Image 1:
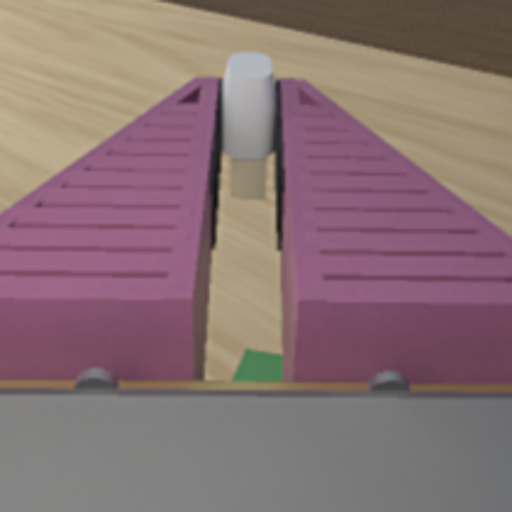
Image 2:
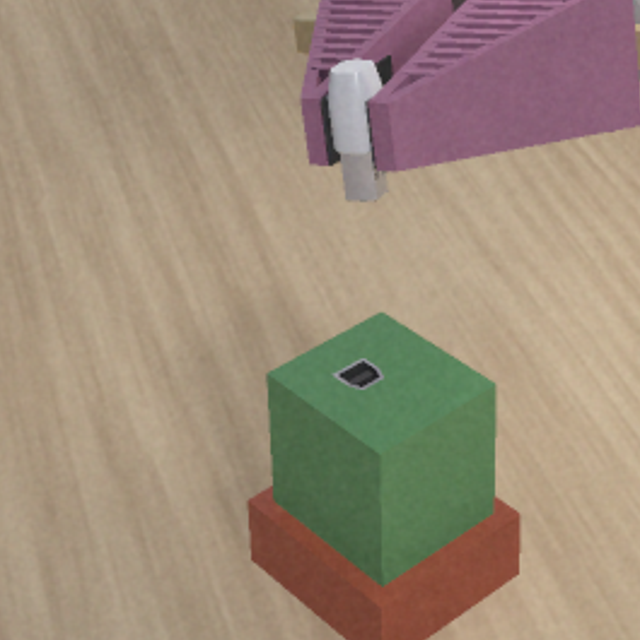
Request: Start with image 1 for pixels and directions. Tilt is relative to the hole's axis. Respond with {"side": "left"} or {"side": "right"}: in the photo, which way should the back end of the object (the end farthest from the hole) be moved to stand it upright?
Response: {"side": "left"}
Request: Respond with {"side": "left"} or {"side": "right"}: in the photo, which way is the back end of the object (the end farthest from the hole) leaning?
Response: {"side": "right"}
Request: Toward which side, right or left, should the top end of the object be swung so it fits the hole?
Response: left
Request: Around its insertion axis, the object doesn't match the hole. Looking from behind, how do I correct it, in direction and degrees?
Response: Clockwise by 22°
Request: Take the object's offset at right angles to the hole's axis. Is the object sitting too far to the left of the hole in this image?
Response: Yes
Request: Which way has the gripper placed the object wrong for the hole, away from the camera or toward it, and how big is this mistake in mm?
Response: Away from the camera, 9.5 mm.
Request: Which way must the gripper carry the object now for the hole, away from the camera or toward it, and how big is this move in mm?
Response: Toward the camera, 9.5 mm.
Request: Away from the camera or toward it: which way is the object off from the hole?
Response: away
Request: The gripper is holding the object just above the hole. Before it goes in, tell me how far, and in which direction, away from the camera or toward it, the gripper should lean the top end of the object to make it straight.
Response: 7 degrees, away from the camera
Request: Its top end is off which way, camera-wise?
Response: Toward the camera.
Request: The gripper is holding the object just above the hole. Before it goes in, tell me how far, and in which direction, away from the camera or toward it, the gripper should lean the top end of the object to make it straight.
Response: 7 degrees, away from the camera
